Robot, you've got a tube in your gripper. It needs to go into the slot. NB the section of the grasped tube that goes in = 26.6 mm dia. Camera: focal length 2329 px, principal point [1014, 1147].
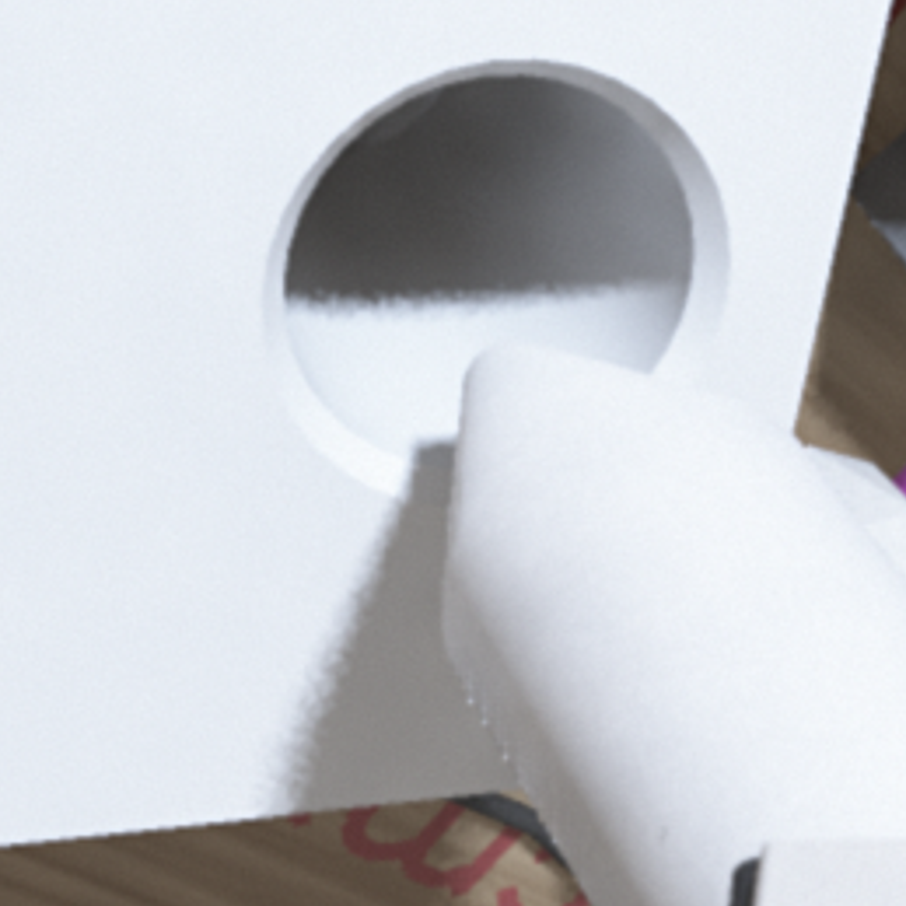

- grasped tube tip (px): [508, 383]
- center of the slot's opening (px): [506, 299]
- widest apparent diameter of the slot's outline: 427 px
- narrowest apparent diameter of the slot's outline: 377 px
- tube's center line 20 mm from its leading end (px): [618, 545]
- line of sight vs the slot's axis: 36°
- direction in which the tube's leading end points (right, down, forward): [-0.48, -0.70, 0.53]
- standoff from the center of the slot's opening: 5.0 mm
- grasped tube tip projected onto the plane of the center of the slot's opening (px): [483, 344]

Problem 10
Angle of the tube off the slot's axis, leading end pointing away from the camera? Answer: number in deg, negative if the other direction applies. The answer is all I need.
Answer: +1

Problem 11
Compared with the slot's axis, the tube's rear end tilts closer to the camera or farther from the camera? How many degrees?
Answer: 1° closer

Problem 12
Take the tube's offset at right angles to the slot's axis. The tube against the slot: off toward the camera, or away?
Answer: away

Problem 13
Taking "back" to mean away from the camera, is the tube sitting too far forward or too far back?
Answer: too far back

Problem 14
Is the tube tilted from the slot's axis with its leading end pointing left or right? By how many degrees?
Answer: 2° left

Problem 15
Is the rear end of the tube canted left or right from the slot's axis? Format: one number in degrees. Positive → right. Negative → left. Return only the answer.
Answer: +2

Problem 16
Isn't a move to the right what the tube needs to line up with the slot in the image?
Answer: Yes

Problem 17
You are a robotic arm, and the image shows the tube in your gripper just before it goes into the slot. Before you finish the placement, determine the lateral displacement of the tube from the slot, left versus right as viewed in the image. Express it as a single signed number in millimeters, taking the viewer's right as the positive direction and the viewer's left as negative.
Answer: -3.0 mm
